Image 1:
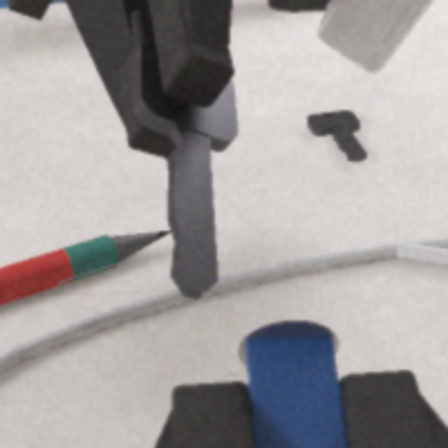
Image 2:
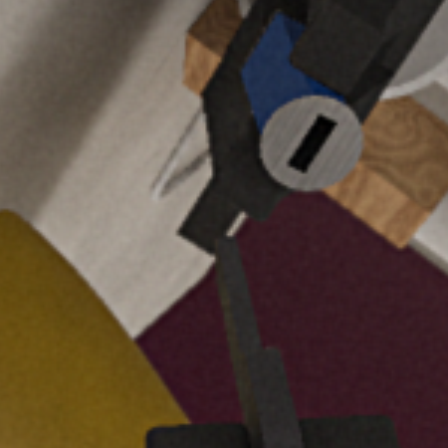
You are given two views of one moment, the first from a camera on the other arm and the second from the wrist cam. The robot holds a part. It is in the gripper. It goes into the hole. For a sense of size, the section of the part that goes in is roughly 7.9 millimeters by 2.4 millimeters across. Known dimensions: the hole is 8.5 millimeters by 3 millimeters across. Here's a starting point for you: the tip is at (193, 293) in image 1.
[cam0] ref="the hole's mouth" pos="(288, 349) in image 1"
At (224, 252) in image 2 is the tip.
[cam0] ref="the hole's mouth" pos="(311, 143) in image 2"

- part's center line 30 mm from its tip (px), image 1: (187, 150)
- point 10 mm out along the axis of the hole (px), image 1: (281, 289)
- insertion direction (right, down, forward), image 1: [0.08, 0.73, -0.67]
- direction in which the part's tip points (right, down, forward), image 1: [0.08, 0.73, -0.67]
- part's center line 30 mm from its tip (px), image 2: (254, 394)
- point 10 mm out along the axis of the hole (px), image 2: (324, 176)
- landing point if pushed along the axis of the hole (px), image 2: (211, 194)
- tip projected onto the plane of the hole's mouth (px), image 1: (197, 387)
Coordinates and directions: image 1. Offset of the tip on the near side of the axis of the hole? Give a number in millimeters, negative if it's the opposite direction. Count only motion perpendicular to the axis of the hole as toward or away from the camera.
-7.8
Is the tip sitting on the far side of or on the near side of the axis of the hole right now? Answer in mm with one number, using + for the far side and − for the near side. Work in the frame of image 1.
7.8
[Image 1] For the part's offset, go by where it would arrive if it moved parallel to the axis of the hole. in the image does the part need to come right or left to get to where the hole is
right
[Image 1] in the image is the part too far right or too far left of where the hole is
too far left
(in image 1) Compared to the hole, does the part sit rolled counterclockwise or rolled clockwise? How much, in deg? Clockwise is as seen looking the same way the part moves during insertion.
counterclockwise, 31.9°
